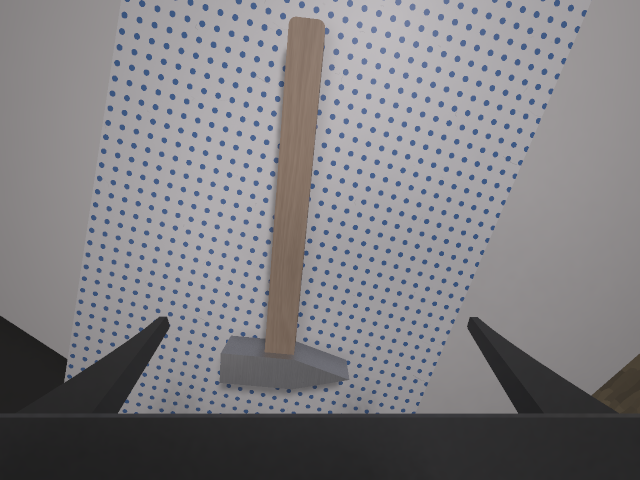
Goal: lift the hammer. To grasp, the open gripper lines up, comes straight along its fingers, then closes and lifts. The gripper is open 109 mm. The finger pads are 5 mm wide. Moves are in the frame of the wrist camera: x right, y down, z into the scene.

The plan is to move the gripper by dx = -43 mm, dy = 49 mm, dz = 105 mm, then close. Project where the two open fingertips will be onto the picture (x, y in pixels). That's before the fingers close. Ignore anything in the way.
(186, 346) and (335, 347)

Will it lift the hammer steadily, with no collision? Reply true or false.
true

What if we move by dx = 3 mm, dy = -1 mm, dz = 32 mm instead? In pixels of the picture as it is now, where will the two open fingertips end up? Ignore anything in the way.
(210, 300) and (439, 300)

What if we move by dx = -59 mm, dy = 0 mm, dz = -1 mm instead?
(3, 321) and (305, 322)

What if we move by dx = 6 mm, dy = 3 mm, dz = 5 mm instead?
(190, 325) and (476, 326)

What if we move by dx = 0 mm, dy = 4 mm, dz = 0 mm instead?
(168, 331) and (468, 332)

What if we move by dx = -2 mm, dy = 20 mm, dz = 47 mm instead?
(211, 333) and (418, 334)
